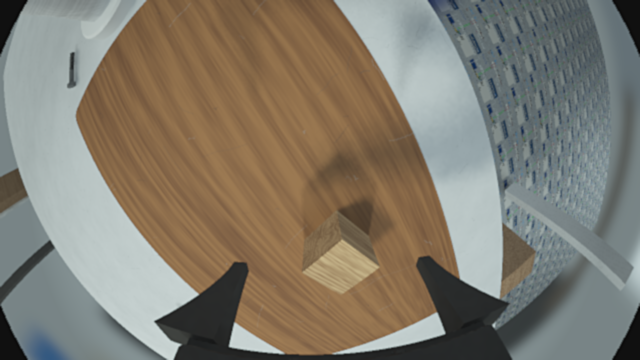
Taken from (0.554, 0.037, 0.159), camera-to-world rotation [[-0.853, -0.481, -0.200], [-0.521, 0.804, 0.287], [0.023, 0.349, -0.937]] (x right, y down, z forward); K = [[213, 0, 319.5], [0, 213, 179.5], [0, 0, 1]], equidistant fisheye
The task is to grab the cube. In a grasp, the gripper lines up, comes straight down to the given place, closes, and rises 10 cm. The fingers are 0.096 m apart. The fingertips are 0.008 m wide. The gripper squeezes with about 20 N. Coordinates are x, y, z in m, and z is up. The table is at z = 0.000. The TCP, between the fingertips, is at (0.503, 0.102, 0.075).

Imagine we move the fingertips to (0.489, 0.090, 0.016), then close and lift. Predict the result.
The fingers miss it, and close on air.
